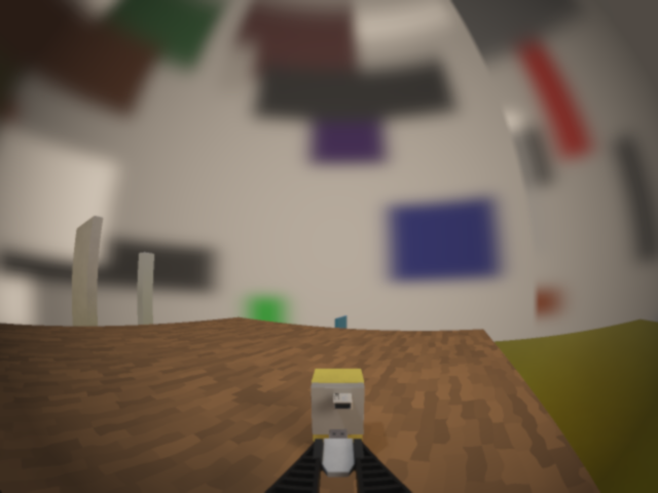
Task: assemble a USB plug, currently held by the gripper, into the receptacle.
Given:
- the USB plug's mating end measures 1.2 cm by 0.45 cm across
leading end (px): (338,431)
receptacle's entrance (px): (342,405)
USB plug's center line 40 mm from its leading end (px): (338,472)
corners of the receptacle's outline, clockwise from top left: (334,403), (350,403), (350,408), (334,408)
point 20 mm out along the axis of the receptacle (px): (342,417)
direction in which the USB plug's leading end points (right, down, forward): [0.01, 0.02, 1.00]
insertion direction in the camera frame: [0.01, 0.16, 0.99]
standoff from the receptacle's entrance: 3.52 cm
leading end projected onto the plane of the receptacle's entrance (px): (338,409)

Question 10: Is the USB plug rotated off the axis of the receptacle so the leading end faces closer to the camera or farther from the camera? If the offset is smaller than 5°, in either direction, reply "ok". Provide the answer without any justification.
closer

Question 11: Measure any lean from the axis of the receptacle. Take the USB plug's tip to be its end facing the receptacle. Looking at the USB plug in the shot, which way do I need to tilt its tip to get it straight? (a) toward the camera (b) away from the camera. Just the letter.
b

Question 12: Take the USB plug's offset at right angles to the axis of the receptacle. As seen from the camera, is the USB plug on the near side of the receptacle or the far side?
far

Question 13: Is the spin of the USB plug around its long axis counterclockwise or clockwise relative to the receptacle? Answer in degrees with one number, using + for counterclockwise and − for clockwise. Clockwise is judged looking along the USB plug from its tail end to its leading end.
0.0

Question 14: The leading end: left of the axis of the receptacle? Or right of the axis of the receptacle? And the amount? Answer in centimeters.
left, 0.33 cm
